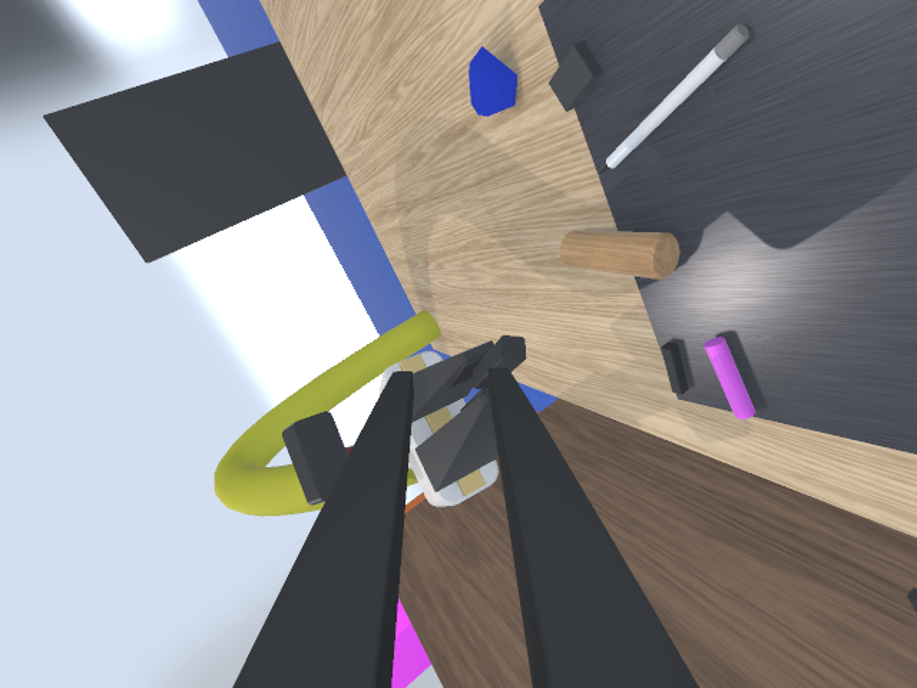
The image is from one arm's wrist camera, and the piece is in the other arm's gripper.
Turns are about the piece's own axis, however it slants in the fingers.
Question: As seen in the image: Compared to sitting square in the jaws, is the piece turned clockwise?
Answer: Yes
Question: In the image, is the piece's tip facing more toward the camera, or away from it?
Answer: Toward
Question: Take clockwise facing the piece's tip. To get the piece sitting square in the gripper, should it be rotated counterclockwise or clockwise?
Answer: Counterclockwise
